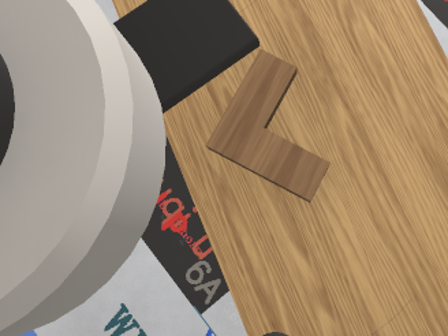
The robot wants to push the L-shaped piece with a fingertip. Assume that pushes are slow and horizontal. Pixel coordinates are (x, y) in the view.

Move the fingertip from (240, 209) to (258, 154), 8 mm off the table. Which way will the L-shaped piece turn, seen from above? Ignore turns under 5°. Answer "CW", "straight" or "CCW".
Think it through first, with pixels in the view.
In the view, it goes mostly up.
The center of mass is at (266, 130).
The push's line passes through the center of mass.
Pushing up, through the center of mass, slides it with almost no turn.
Answer: straight
